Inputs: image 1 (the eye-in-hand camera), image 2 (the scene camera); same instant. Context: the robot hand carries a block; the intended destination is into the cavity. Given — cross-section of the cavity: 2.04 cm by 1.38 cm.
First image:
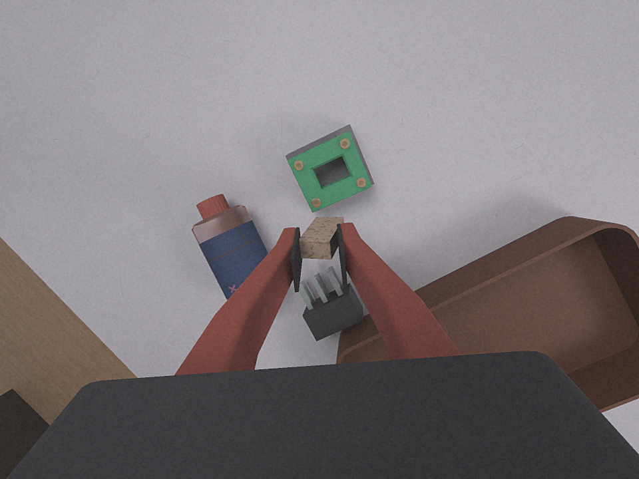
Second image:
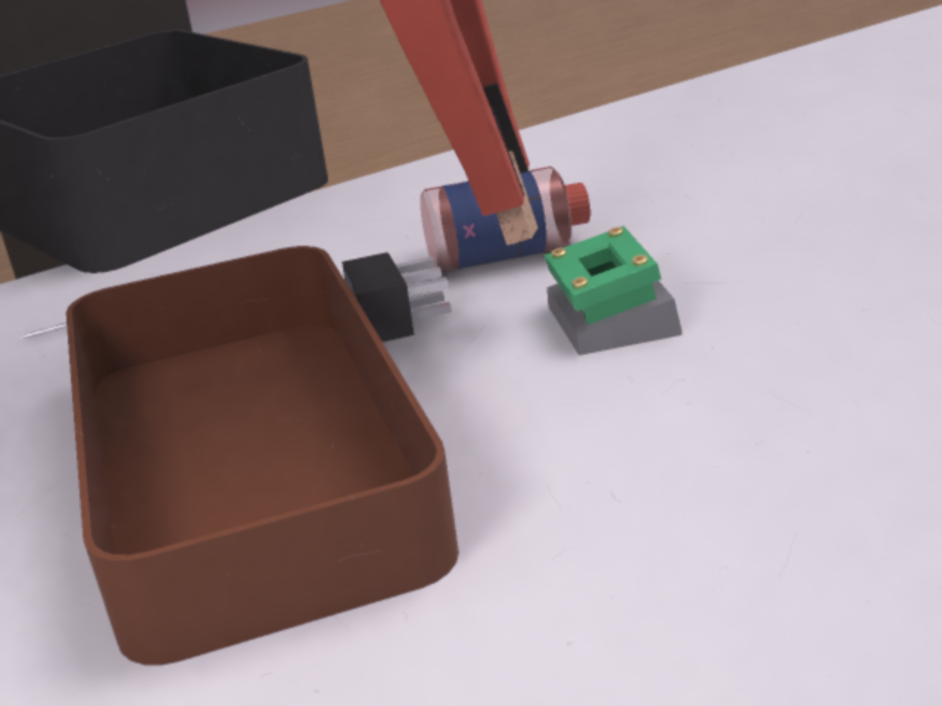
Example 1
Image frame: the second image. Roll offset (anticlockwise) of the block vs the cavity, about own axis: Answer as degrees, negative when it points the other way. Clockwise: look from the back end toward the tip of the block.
-20

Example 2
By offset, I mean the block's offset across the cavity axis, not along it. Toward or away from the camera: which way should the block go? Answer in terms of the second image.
Toward the camera

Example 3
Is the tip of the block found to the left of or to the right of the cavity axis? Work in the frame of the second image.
Left

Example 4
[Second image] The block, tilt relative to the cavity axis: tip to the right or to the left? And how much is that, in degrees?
Right, 2°

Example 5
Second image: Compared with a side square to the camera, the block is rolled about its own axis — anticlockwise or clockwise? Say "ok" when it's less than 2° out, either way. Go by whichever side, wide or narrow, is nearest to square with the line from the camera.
Clockwise

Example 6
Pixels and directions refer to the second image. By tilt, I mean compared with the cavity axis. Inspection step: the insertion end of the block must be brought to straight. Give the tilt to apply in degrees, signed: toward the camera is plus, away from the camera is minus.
-15°

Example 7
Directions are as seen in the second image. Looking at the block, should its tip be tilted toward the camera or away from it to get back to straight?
away
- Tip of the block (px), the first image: [330, 224]
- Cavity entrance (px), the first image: [331, 173]
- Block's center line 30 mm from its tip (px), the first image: [317, 246]
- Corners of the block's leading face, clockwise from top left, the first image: [316, 216], [343, 216], [345, 233], [318, 232]
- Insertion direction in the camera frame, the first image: [0.04, -0.34, 0.94]
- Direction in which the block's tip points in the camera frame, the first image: [0.28, -0.42, 0.86]
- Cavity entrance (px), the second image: [599, 259]
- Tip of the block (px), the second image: [522, 236]
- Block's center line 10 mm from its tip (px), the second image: [515, 214]
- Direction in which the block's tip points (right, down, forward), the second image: [0.32, 0.91, 0.26]
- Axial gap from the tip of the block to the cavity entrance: 16 mm
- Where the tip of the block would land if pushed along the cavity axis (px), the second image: [532, 270]
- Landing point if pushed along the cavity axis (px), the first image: [330, 217]
